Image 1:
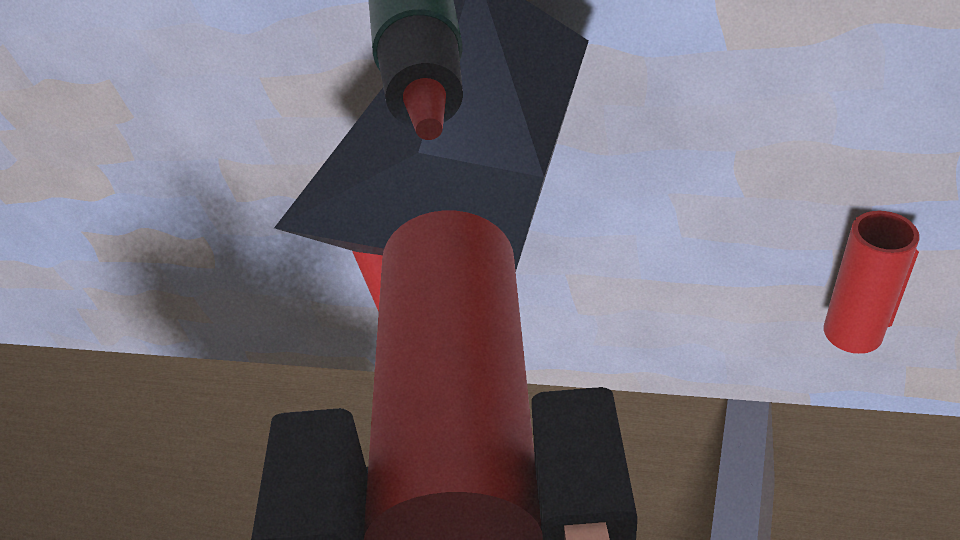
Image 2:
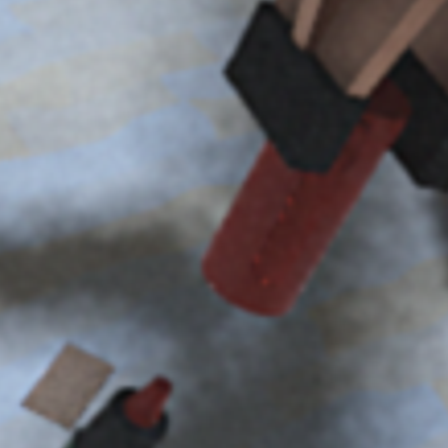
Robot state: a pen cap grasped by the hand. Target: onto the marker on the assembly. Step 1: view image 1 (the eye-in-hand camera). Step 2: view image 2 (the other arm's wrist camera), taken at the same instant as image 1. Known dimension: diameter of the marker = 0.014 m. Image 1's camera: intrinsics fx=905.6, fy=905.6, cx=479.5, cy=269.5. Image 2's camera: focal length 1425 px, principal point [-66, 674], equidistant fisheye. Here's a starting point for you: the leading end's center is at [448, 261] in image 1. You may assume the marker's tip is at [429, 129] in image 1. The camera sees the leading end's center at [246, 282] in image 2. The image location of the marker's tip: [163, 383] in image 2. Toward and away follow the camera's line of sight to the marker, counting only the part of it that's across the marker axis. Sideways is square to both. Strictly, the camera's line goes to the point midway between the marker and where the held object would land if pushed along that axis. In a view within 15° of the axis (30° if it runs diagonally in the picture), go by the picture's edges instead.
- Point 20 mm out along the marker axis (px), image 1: [441, 215]
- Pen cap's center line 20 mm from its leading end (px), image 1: [450, 372]
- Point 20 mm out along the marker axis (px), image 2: [219, 314]
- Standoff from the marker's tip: 0.0289 m
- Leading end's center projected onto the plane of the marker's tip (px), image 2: [164, 384]
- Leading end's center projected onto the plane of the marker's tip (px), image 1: [429, 130]
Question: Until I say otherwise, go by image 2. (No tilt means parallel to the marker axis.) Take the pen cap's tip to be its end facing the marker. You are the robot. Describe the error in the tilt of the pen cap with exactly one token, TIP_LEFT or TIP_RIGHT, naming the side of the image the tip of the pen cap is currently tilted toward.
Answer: TIP_RIGHT
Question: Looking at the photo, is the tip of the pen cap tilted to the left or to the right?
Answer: To the right.
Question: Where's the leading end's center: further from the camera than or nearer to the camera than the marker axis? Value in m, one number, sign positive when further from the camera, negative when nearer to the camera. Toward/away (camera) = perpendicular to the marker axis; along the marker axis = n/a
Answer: -0.0001
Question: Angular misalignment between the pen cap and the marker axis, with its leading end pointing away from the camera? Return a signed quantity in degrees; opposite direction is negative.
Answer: -0.1
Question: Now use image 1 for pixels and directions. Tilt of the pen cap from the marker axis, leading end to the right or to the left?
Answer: Right
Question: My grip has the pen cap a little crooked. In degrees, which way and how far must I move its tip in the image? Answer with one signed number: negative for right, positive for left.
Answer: 4.6°
